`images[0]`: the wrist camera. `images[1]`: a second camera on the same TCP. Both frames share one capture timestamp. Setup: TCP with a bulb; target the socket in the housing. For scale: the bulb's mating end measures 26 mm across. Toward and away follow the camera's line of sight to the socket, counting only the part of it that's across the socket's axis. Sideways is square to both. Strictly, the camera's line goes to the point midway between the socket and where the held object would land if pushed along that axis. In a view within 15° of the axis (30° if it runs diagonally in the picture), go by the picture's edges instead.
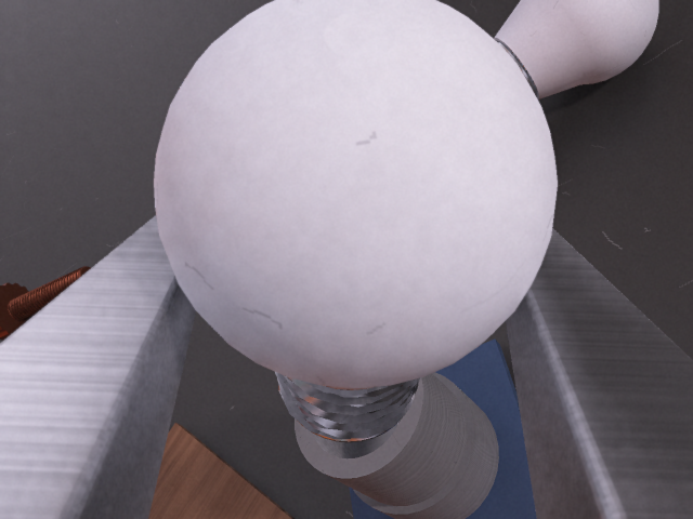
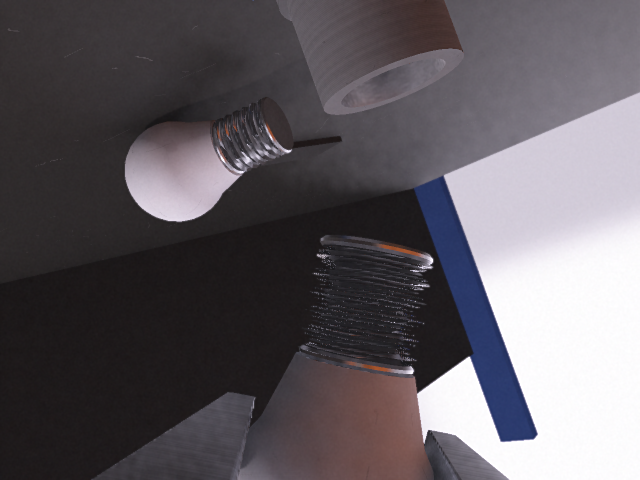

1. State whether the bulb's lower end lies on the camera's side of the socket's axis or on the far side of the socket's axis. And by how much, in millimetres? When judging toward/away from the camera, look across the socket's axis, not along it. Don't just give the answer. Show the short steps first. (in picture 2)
Picture 2: leading end at (376, 246), socket at (393, 84)
Picture 1: leading end at (348, 376), socket at (355, 403)
Let g be the gap along the axis, d the offset away from picture 2's camera, and s the offset to the right in picture 2
s ≈ -16.1 mm
In picture 2 it looks 31.2 mm out along the axis: 0.97 g + 0.24 d + 0.01 s = 31.2
In picture 1 it looks -3.2 mm across the axis (down is positive): -0.63 d + 0.78 s = -3.2
Solving: g = 36.0 mm, d = -14.9 mm
So: Camera's side, 14.9 mm

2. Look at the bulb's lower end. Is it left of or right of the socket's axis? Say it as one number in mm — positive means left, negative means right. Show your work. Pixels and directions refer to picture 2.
Leading end at (376, 246), socket at (393, 84)
Gap along the axis ≈ 35.9 mm
Pushed straight in, it lands at (322, 94)
Its miss has a component of 69.7 px left
Scale that way ≈ 4.34 px/mm
Offset = 69.7 / 4.34 = 16.1 mm
So: +16.1

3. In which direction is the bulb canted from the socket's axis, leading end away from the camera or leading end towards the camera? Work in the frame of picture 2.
Away

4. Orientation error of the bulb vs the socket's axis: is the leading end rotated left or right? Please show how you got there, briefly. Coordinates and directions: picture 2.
Leading end at (376, 246)
30 mm back along its center line: (351, 382)
If it were straight, that would be at (423, 376)
The difference has a component of 68.1 px left
At about 4.6 px/mm, that's 68.1 / 4.6 = 14.8 mm
Its rear end leans asin(14.8 / 30) = 30° that way, so its leading end points right
So: Right
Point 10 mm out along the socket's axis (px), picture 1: (334, 388)
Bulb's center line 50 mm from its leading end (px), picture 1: (354, 214)
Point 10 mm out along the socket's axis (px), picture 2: (407, 122)
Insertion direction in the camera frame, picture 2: [-0.33, -0.94, 0.05]
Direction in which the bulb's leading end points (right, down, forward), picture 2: [0.19, -0.98, 0.10]
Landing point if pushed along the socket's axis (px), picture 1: (429, 437)

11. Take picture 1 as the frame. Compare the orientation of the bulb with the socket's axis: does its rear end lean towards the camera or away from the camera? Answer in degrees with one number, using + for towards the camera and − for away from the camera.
+25

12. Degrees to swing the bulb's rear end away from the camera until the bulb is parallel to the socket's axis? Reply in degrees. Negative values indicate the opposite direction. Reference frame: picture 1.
+25
